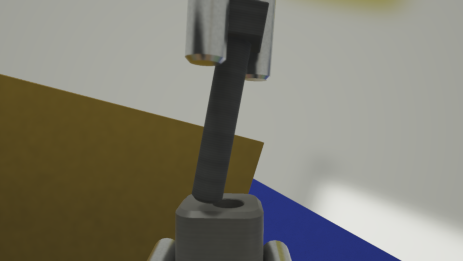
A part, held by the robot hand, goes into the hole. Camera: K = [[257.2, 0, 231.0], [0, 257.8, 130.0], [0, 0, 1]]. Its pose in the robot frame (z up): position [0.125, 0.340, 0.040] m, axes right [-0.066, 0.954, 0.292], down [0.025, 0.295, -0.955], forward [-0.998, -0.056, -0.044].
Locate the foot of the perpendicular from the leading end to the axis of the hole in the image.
[228, 193]
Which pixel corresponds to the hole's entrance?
[228, 202]
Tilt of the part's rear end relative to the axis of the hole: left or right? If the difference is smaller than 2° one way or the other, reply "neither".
Right
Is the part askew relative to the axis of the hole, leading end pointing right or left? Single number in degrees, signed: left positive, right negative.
10.1
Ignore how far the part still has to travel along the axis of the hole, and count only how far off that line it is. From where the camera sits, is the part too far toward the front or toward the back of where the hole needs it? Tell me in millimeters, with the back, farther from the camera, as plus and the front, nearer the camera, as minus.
-6.3 mm
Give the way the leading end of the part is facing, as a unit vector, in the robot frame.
[0.01, 0.11, -0.99]
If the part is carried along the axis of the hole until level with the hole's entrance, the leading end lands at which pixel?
[206, 209]
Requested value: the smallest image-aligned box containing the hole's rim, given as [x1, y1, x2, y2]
[212, 198, 243, 207]
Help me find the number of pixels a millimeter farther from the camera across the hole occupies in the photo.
0.9
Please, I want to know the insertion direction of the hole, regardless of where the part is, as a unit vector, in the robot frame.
[0.00, 0.28, -0.96]
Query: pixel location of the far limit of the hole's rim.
[227, 198]
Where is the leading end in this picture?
[206, 199]
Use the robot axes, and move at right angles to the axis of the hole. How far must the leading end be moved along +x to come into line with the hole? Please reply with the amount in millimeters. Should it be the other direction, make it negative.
-7.1
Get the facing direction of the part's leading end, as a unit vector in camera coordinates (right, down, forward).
[-0.18, 0.98, 0.03]
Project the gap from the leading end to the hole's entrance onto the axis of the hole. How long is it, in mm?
3.1 mm
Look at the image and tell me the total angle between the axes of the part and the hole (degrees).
10.1
